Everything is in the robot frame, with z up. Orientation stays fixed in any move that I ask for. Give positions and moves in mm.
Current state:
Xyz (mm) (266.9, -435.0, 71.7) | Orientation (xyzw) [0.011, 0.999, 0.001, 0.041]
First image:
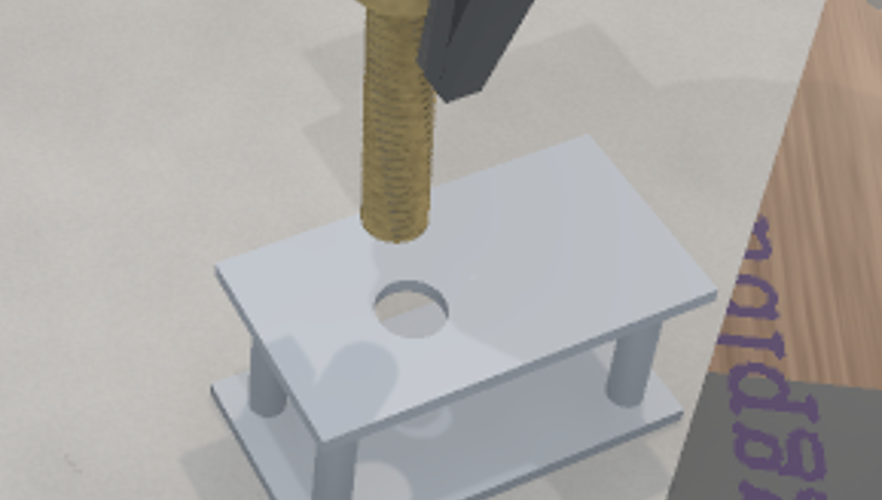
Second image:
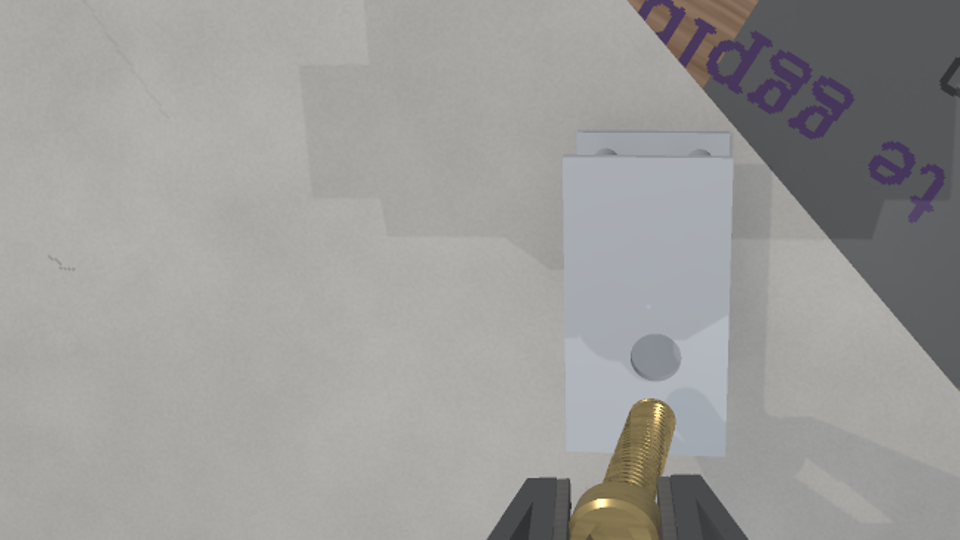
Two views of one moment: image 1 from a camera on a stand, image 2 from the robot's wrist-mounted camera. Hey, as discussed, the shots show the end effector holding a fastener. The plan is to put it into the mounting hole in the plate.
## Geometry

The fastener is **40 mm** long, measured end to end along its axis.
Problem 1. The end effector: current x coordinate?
266.9 mm
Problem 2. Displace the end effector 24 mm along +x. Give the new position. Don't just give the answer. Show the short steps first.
Now at (266.9, -435.0, 71.7)
Move by (24.0, 0.0, 0.0)
x: 266.9 + 24.0 = 290.9
y: -435.0 + 0.0 = -435.0
z: 71.7 + 0.0 = 71.7
So: (290.9, -435.0, 71.7)
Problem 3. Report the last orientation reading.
[0.011, 0.999, 0.001, 0.041]
